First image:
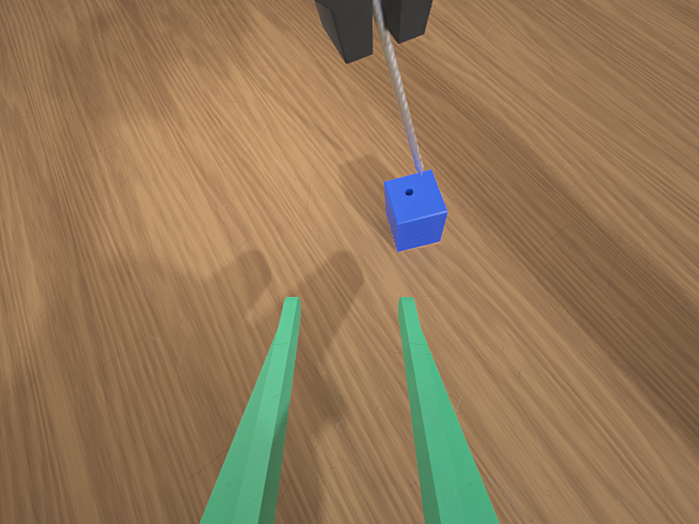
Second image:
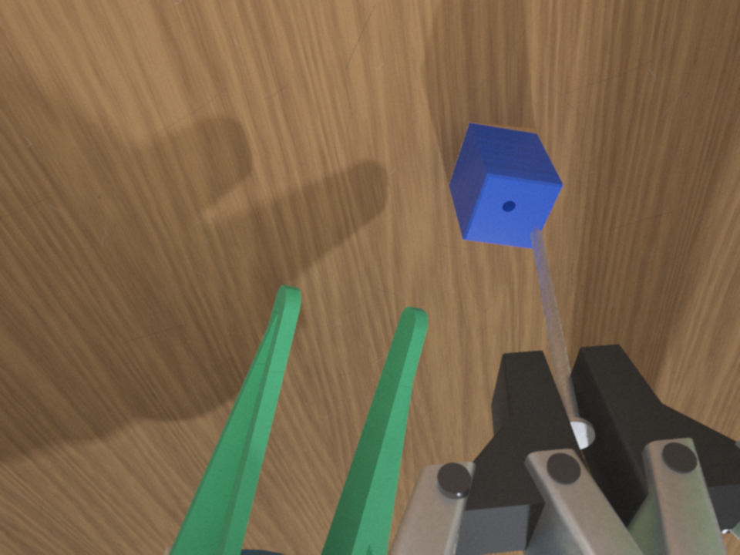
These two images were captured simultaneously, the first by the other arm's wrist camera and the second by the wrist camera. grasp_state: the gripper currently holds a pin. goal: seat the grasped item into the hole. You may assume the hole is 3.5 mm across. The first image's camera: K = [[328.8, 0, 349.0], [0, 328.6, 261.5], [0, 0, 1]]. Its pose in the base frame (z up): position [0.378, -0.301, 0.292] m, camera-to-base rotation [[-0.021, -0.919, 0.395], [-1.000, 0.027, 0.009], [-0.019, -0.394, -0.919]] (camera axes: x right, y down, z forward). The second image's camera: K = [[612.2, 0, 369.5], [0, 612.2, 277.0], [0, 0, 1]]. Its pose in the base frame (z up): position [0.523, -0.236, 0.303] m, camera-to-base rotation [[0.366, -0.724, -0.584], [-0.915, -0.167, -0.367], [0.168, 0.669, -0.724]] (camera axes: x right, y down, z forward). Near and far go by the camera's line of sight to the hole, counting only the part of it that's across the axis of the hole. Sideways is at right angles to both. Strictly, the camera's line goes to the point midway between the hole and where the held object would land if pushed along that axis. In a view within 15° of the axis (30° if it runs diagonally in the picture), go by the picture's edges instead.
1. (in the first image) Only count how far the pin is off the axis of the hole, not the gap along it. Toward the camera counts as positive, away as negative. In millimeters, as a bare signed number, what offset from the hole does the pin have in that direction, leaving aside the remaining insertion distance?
-2.1
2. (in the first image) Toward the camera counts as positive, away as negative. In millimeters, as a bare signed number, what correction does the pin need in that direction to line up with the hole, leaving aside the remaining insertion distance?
2.1
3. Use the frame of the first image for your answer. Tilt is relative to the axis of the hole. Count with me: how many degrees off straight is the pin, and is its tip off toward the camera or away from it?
2 degrees, toward the camera.
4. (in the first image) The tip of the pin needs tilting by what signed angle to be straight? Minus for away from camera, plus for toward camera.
-2°
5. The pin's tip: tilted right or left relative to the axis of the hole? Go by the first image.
Right
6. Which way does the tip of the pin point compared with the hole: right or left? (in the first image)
Right
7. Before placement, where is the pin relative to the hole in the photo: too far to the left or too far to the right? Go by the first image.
It's too far to the right.
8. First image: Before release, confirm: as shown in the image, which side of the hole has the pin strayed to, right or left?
Right
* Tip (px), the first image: (421, 175)
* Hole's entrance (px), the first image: (409, 192)
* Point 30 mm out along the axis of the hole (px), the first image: (411, 140)
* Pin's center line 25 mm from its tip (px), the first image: (408, 126)
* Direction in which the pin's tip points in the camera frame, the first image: [0.35, 0.40, 0.85]
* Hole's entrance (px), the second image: (508, 206)
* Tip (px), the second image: (535, 226)
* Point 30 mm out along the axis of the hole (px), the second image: (537, 282)
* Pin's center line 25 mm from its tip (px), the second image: (545, 281)
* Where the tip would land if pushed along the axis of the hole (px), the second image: (526, 207)
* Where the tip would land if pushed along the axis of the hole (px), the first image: (420, 188)
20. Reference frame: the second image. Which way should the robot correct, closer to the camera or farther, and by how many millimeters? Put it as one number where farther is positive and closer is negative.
-2.5 mm
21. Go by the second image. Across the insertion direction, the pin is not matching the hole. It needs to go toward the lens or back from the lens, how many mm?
Toward the lens, 2.5 mm.
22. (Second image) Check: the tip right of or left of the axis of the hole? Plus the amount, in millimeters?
4.2 mm right
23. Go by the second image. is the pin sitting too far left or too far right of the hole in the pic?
too far right
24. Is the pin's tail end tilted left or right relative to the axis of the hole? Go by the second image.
Left
